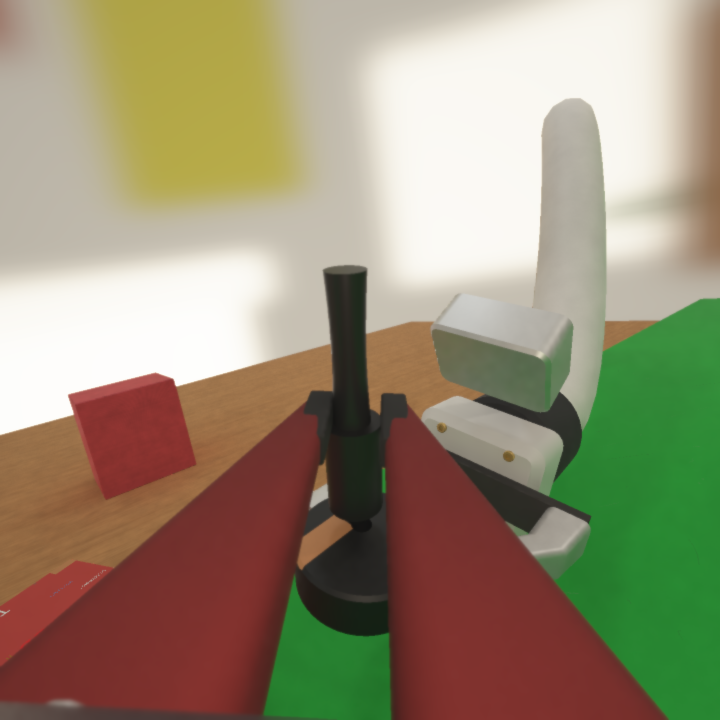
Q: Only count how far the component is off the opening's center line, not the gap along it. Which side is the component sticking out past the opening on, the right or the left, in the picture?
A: left

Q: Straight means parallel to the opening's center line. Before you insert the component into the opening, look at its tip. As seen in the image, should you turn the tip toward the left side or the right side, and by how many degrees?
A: The left side, 3 degrees

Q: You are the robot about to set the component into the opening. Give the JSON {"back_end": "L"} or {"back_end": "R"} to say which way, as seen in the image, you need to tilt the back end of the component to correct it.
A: {"back_end": "R"}

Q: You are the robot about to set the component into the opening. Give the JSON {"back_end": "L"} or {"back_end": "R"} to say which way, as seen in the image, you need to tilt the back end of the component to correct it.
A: {"back_end": "R"}
